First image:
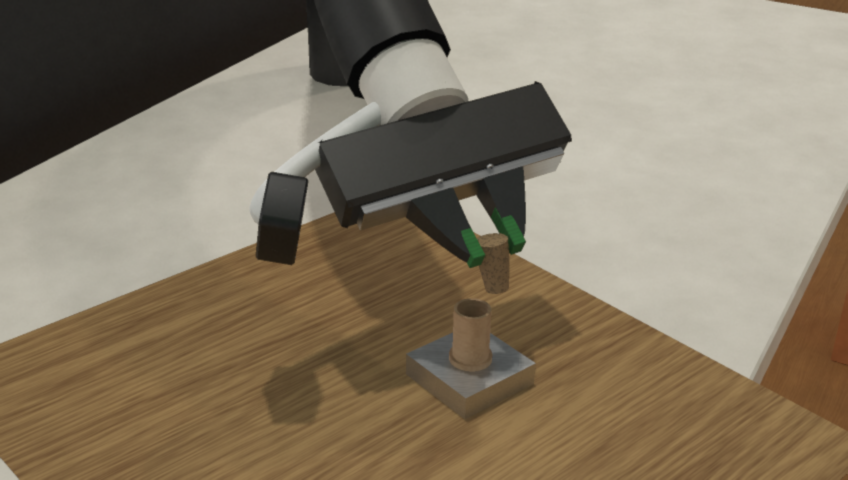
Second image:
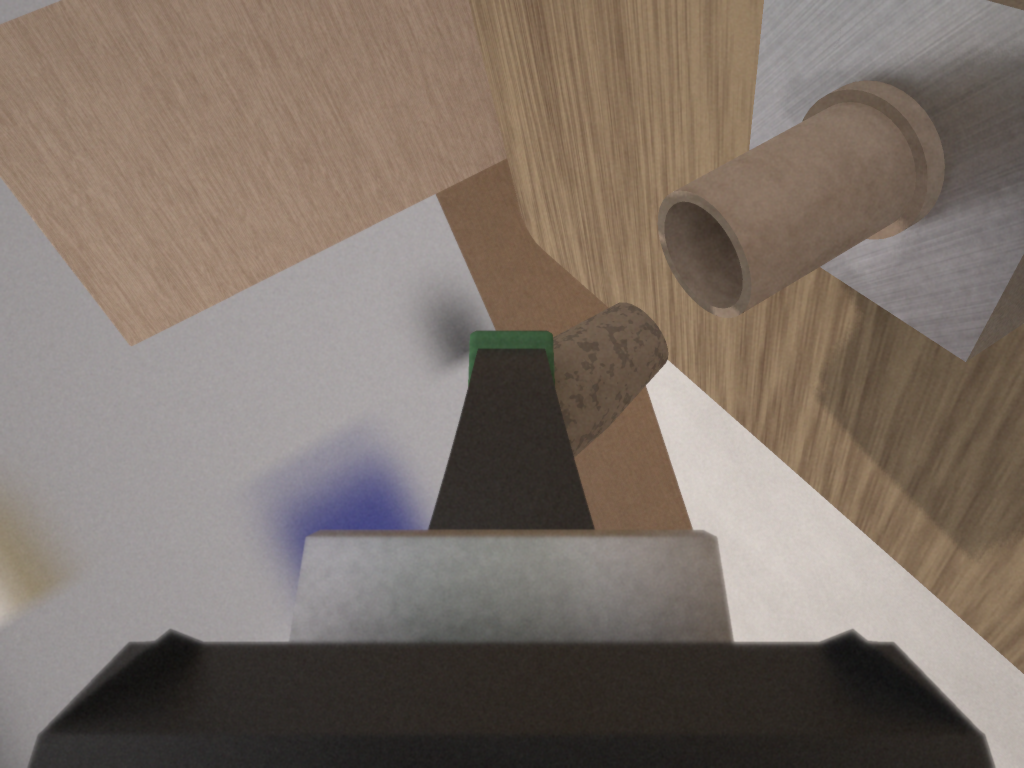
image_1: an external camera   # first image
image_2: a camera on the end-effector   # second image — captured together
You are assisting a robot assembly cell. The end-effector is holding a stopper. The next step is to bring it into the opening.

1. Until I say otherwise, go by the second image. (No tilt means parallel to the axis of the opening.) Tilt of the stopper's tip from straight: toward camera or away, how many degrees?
Away, 9°
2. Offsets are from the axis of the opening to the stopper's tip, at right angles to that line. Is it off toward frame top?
No
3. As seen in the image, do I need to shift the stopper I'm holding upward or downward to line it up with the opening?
upward
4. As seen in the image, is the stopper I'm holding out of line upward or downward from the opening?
downward
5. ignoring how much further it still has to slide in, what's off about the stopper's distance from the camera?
it's too far
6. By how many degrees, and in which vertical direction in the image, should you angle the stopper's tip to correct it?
6° down
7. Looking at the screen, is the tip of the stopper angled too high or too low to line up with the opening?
Too high
